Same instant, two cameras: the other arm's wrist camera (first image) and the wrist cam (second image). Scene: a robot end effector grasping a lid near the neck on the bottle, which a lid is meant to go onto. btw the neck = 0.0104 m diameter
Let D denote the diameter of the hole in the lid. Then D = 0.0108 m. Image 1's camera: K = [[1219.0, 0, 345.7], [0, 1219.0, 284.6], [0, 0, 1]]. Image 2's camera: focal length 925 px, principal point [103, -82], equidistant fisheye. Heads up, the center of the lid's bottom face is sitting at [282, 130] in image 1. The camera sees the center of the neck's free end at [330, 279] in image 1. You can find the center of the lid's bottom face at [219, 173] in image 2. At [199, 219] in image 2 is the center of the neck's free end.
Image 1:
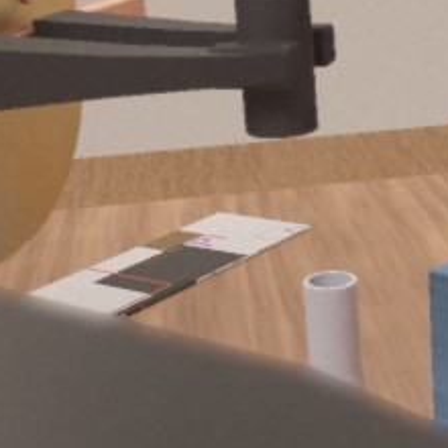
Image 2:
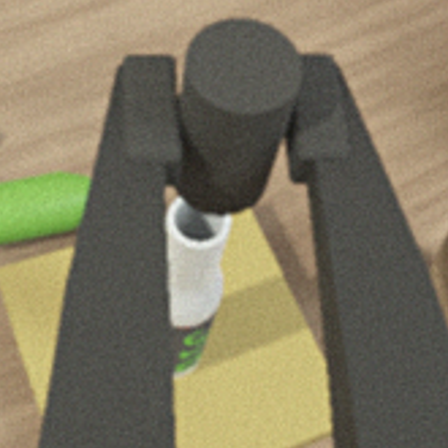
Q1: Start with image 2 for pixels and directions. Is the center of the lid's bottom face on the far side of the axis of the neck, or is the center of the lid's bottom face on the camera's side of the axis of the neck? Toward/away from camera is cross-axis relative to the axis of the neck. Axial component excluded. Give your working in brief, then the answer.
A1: Image 2: leading end at [219, 173], neck at [199, 219]
Image 1: leading end at [282, 130], neck at [330, 279]
Let g be the gap along the axis, d the offset away from image 2's camera, and s the offset to the right in image 2
s ≈ 1.4 mm
In image 2 it looks 6.6 mm out along the axis: 0.46 g + 0.89 d - 0.01 s = 6.6
In image 1 it looks 28.2 mm out along the axis: 0.94 g - 0.18 d - 0.29 s = 28.2
Solving: g = 29.0 mm, d = -7.6 mm
So: camera's side
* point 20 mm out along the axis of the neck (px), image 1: [323, 178]
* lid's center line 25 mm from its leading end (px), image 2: [243, 64]
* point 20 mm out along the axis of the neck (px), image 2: [212, 158]
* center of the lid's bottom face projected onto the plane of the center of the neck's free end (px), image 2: [198, 260]
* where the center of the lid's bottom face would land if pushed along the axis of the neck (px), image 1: [293, 277]
